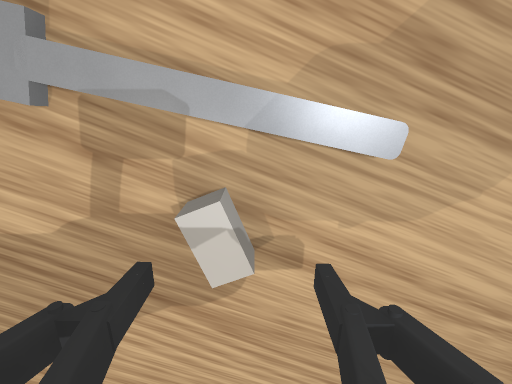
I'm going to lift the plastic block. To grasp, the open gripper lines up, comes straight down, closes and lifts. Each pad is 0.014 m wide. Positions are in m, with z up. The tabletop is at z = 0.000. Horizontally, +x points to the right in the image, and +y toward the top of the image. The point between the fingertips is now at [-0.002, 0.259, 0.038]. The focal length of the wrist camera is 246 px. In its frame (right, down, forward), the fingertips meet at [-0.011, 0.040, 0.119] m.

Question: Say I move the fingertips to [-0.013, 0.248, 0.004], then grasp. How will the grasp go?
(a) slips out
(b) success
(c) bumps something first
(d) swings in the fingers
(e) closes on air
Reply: b

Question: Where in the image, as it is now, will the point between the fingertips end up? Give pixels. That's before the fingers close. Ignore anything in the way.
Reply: [221, 257]

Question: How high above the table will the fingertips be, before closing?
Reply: 0.004 m
